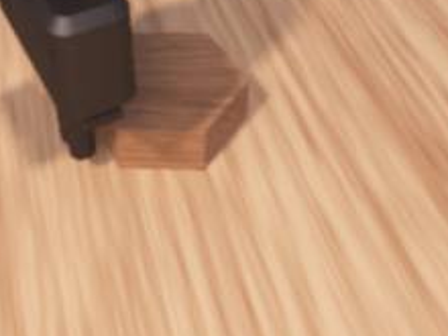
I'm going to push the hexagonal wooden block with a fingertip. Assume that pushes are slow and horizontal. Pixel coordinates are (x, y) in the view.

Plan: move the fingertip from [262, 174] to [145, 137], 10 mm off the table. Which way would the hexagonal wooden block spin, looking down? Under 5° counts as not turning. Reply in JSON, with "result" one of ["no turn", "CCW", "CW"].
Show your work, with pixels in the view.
In the view, it goes mostly left.
The center of mass is at [165, 98]. Projected to the push's height, it's at [165, 104].
The push's line passes below the center of mass.
Pushing left, below the center of mass, turns it clockwise.
Answer: {"result": "CW"}
